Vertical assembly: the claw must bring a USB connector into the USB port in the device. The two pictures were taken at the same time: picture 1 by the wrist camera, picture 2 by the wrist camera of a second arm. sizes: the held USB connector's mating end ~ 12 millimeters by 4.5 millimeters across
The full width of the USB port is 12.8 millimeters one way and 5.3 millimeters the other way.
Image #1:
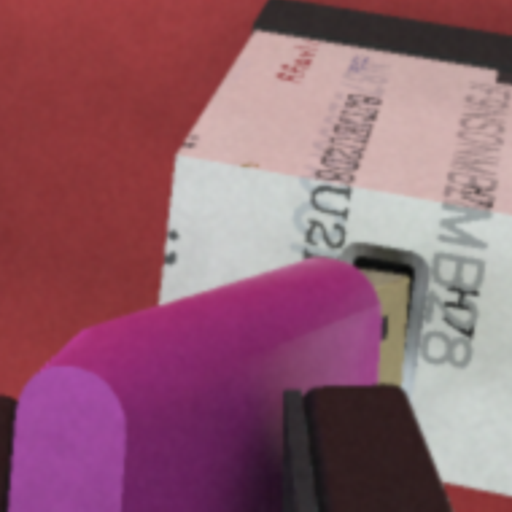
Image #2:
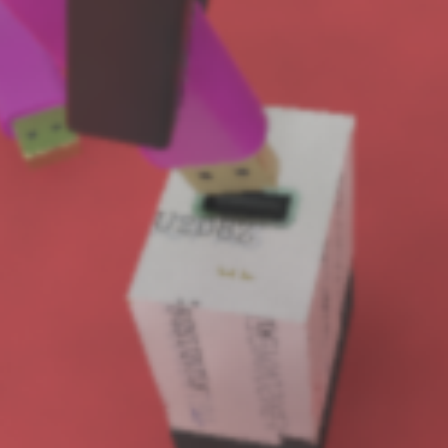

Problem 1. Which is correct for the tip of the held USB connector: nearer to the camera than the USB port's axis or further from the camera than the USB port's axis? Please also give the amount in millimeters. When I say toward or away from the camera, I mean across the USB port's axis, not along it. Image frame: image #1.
Nearer, 0.9 mm
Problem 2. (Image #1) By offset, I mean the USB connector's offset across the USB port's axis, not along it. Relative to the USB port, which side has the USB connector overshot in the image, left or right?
Right
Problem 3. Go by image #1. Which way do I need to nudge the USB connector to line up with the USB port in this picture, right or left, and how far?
Left, 0.6 mm
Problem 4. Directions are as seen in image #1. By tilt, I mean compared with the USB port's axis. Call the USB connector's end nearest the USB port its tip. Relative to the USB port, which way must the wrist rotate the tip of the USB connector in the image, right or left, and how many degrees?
Left, 17 degrees
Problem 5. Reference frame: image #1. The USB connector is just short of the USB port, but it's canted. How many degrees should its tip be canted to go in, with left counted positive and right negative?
+17°
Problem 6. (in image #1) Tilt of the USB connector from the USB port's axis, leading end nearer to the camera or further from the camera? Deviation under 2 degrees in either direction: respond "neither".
Further
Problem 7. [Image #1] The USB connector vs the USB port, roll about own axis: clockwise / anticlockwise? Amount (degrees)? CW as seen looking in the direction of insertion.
Anticlockwise, 6 degrees
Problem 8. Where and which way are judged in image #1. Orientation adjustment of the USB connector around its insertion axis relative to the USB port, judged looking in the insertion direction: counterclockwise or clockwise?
clockwise
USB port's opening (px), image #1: (375, 330)
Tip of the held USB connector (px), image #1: (379, 346)
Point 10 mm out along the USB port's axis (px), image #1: (361, 382)
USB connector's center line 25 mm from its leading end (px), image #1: (258, 401)
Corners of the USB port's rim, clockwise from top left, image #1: (354, 254), (416, 265), (396, 406), (335, 394)
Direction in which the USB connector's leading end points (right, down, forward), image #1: [0.45, 0.07, 0.89]
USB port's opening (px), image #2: (246, 203)
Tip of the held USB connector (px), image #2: (238, 177)
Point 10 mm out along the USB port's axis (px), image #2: (240, 156)
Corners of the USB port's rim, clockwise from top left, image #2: (207, 183), (293, 194), (286, 223), (198, 211)
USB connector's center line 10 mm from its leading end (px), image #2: (212, 143)
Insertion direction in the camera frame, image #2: [0.04, 0.53, 0.85]
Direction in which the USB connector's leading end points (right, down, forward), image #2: [0.29, 0.31, 0.91]
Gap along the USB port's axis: 4.7 mm
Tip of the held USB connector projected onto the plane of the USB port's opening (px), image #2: (241, 198)
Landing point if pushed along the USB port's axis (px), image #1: (385, 323)
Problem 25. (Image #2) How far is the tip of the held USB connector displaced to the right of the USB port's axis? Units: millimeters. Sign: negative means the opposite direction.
-0.6
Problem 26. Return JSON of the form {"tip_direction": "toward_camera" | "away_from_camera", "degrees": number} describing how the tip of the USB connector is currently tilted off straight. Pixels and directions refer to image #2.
{"tip_direction": "away_from_camera", "degrees": 11}
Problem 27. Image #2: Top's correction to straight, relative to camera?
11° away from the camera.
